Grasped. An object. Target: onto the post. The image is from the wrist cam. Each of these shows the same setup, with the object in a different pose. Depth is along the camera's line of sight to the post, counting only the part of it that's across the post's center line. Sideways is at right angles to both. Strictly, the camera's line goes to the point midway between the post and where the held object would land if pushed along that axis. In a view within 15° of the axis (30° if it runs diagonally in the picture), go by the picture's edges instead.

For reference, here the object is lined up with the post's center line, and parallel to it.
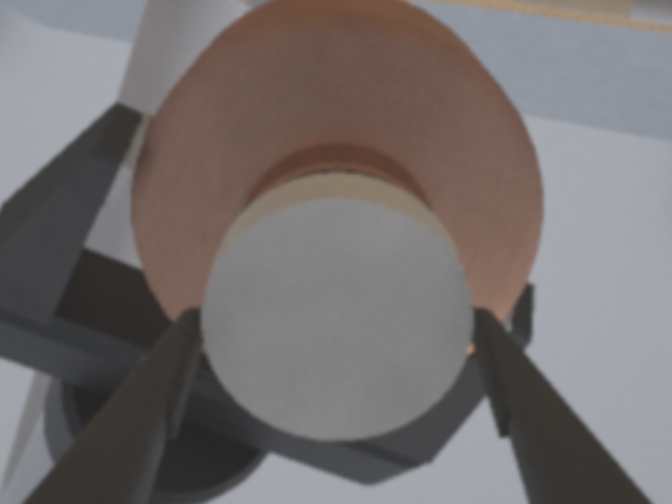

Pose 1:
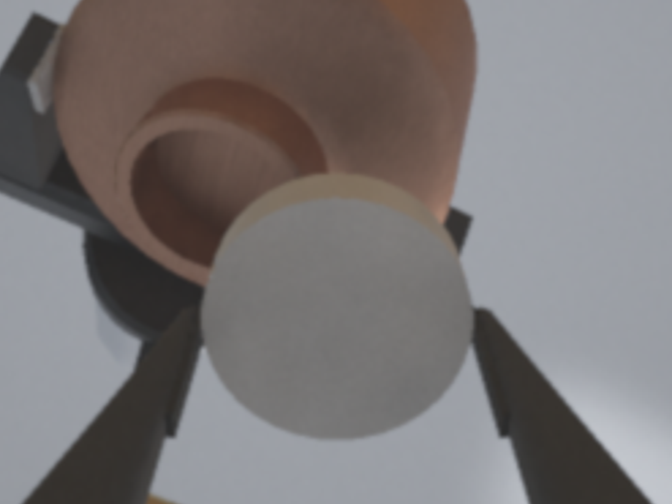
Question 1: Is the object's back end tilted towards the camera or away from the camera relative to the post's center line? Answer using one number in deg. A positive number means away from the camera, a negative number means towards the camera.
-19

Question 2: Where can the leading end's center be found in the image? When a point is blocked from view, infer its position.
[337, 291]

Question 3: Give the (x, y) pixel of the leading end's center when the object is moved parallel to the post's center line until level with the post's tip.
[350, 252]

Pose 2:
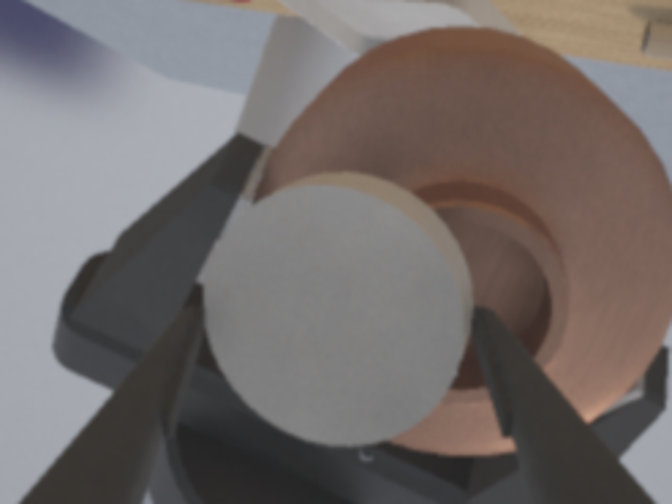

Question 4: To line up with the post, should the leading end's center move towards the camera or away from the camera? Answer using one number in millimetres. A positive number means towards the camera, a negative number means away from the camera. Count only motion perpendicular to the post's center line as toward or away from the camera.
-1

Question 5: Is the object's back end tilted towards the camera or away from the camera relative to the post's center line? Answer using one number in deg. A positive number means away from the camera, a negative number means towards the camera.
-4

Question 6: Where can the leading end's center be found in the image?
[347, 295]

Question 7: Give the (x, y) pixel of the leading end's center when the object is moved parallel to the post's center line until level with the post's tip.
[350, 286]
